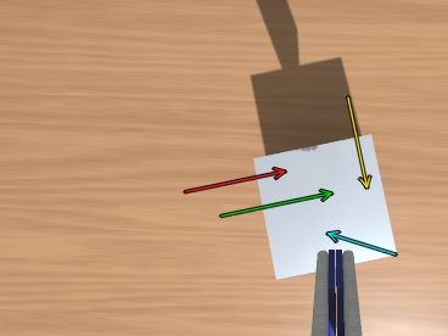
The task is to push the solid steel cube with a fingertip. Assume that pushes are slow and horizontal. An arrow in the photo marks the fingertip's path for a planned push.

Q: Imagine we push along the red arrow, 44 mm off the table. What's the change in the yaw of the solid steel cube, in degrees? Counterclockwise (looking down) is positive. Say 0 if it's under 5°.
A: -16
